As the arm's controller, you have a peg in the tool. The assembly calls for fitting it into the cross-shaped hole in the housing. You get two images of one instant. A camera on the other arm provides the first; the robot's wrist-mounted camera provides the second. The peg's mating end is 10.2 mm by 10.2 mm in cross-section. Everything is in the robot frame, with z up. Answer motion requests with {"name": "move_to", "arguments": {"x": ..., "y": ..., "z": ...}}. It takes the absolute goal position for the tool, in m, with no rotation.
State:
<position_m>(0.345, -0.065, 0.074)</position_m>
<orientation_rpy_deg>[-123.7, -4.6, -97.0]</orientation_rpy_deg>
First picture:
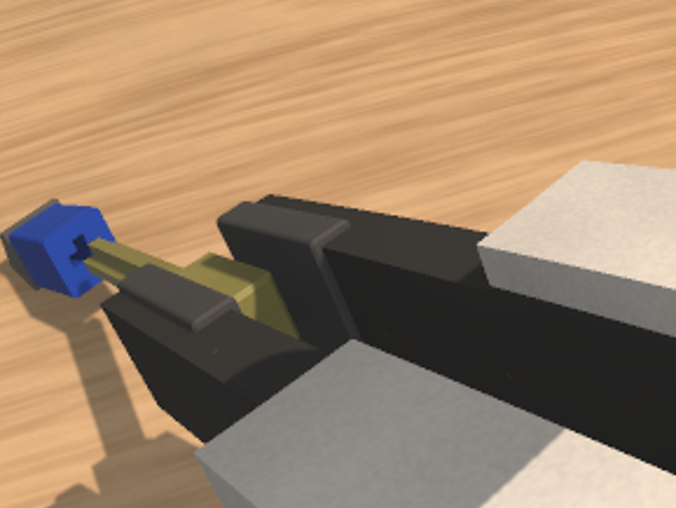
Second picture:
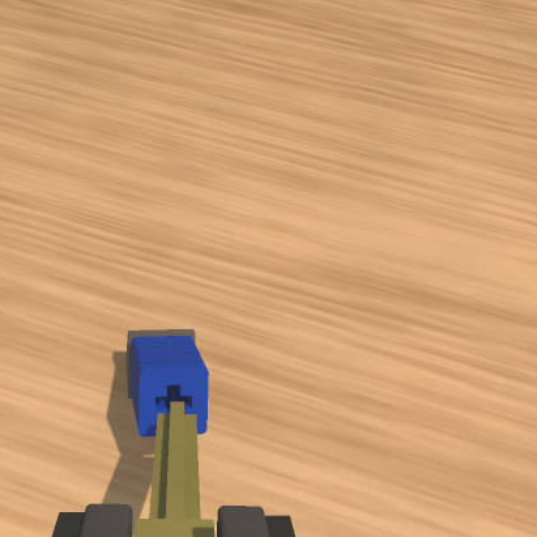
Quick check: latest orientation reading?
[-123.7, -4.6, -97.0]
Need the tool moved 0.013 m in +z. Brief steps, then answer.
Now at (0.345, -0.065, 0.074)
Move by (0.000, 0.000, 0.013)
x: 0.345 + 0.000 = 0.345
y: -0.065 + 0.000 = -0.065
z: 0.074 + 0.013 = 0.087
Final answer: {"name": "move_to", "arguments": {"x": 0.345, "y": -0.065, "z": 0.087}}
